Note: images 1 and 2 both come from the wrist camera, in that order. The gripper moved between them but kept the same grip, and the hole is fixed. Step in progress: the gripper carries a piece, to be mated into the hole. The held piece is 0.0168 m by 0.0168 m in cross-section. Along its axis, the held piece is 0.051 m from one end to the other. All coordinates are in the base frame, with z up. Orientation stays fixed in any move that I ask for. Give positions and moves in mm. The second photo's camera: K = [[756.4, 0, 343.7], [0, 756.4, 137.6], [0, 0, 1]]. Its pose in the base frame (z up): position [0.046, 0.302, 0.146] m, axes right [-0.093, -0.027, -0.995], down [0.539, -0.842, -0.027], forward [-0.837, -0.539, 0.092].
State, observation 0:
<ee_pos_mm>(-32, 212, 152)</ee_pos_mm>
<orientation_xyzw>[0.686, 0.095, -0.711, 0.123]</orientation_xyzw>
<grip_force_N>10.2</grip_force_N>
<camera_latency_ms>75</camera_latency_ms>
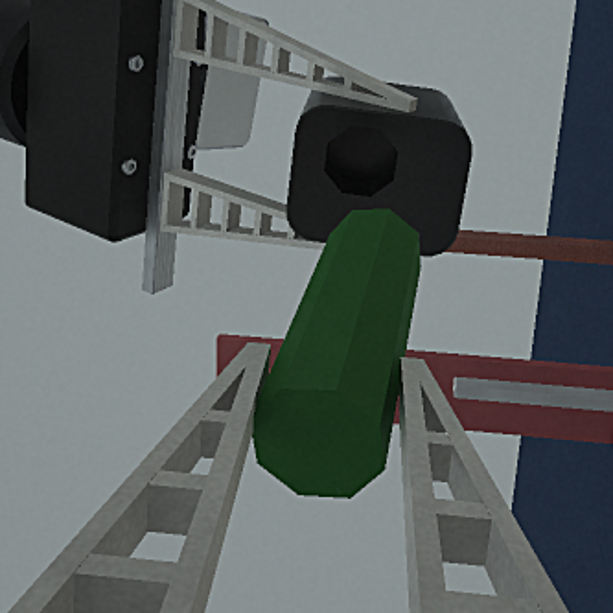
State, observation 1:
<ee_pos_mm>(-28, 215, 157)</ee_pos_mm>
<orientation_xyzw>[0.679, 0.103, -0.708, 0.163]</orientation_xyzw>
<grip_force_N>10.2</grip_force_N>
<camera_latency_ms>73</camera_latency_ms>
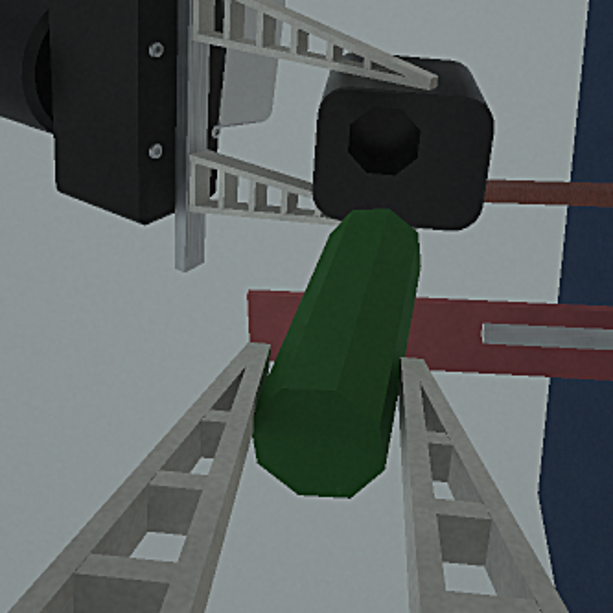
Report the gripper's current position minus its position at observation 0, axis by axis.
(4, 3, 5)
